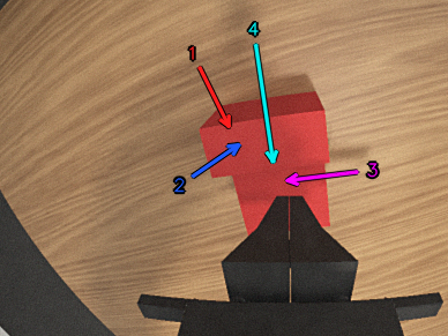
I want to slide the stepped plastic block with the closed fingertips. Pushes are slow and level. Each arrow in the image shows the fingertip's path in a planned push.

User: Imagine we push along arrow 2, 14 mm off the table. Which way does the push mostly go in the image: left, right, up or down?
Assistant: right

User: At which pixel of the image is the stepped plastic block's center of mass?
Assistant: (273, 153)

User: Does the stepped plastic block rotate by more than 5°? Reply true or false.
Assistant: true
